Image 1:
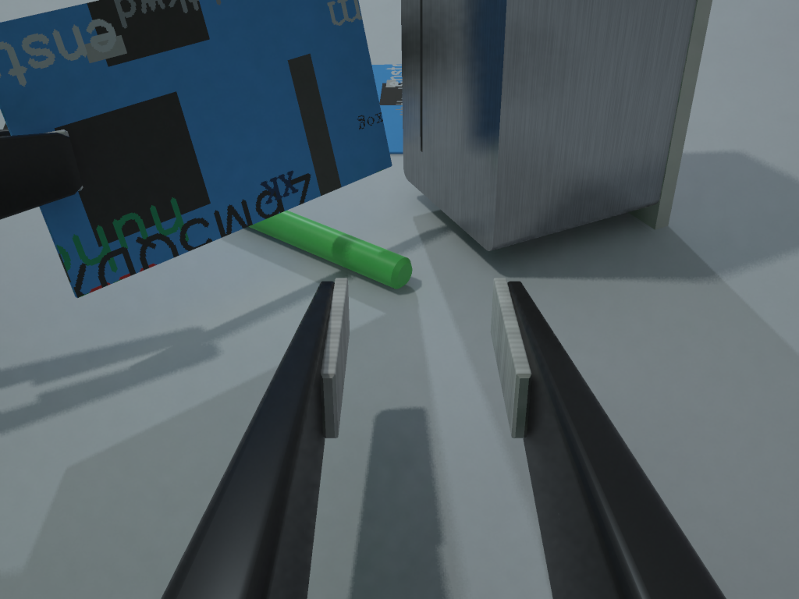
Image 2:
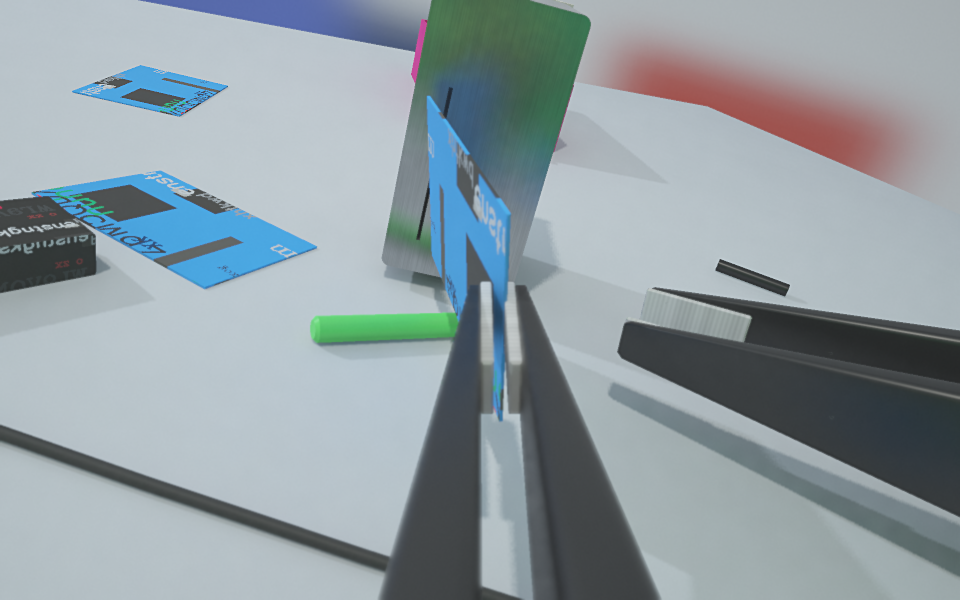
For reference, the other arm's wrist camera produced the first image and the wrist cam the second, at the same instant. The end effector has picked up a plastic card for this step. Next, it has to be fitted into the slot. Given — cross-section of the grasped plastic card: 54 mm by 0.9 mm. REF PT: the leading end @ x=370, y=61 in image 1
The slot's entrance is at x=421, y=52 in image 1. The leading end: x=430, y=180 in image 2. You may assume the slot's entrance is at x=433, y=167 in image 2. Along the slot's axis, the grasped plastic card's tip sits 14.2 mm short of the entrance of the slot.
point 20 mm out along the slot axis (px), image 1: x=348, y=65
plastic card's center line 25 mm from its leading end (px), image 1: x=287, y=88
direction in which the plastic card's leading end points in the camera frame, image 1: [0.75, -0.40, 0.52]
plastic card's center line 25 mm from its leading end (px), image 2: x=446, y=212
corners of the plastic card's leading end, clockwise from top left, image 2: x=426, y=100, x=429, y=100, x=434, y=250, x=431, y=251
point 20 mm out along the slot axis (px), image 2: x=429, y=185
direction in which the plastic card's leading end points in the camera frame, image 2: [-0.25, -0.52, 0.82]
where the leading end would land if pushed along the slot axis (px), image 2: x=433, y=167
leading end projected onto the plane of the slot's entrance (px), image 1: x=421, y=52

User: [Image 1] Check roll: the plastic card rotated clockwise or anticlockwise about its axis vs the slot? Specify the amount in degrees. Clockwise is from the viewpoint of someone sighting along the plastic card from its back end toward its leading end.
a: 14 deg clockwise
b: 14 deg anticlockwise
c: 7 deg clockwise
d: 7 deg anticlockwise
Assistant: b

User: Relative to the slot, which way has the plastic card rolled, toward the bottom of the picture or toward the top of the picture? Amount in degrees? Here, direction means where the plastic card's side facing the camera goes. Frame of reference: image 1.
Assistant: 14 deg up

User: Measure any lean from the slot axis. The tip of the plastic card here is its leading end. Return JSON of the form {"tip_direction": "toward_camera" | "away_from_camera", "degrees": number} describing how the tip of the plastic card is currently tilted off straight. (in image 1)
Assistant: {"tip_direction": "away_from_camera", "degrees": 14}

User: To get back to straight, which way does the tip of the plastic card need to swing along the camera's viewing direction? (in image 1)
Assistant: Toward the camera
